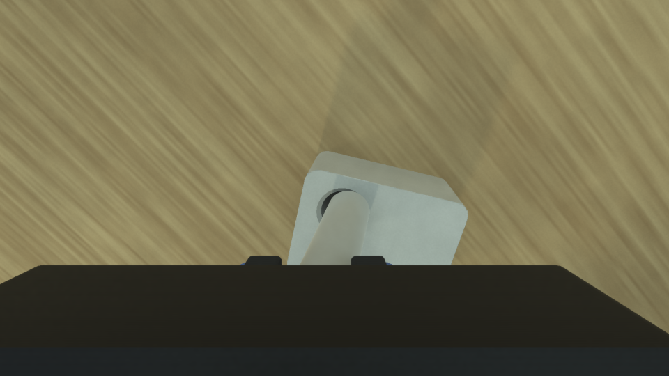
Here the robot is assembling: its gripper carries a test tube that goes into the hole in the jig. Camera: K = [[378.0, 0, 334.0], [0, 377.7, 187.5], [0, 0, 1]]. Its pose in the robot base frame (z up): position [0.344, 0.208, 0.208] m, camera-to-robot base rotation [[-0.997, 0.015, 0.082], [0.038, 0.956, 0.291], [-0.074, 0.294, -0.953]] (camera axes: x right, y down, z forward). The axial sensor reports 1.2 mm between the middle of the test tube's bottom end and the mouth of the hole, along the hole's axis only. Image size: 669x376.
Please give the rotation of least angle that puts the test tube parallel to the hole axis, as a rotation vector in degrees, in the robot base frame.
[3, -6, 0]
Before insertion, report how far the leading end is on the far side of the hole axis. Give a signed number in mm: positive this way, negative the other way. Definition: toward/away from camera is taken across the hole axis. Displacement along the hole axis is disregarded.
-3
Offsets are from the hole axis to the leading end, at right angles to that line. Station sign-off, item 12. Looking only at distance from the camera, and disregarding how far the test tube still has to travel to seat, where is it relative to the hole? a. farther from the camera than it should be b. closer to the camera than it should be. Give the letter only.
b
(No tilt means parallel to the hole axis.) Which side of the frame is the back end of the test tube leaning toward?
Left
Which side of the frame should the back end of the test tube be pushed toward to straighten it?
Right
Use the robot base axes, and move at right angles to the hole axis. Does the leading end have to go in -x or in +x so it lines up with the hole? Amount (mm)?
+x, 3 mm
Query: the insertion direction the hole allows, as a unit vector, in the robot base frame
[0.00, 0.00, -1.00]
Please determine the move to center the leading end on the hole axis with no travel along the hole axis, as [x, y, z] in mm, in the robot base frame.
[3.3, 2.2, 0.0]
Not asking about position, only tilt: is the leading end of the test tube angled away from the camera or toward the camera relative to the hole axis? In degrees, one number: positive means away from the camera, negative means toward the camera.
-4
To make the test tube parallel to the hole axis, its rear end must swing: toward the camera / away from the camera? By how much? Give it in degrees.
toward, 4°
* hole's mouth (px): (342, 213)
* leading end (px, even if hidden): (349, 209)
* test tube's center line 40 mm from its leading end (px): (334, 253)
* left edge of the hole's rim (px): (320, 210)
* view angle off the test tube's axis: 25°
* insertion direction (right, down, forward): [0.07, -0.29, 0.95]
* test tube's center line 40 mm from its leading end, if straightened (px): (344, 247)
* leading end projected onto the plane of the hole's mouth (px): (349, 208)
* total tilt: 7°
